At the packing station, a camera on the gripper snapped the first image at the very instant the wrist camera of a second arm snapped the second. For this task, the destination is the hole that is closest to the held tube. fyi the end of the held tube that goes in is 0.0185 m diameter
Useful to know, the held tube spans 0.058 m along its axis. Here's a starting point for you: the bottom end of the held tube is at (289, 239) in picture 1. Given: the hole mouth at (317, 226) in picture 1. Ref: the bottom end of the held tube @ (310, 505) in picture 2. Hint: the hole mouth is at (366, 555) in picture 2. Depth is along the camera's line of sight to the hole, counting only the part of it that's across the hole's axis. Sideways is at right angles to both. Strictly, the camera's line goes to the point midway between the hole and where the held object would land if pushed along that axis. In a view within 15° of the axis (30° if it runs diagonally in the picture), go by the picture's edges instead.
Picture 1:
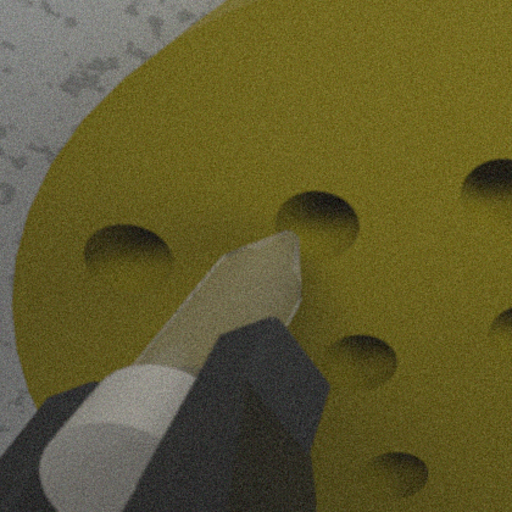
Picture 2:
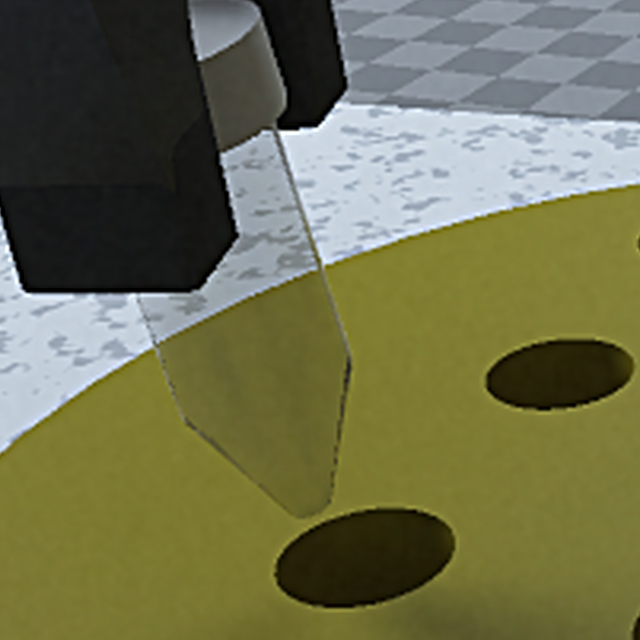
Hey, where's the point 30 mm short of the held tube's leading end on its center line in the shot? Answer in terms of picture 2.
(229, 277)
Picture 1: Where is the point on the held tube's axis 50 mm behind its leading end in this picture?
(154, 436)
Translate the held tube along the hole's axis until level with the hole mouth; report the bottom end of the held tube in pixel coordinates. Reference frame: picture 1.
(297, 217)
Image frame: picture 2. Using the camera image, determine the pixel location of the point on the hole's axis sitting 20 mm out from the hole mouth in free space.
(344, 402)
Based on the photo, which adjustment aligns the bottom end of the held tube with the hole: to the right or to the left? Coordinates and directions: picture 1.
right
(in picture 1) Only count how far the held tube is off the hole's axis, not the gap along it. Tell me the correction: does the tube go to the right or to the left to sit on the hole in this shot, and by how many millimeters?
To the right, 5.1 millimeters
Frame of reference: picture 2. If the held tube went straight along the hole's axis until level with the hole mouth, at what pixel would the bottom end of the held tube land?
(320, 569)
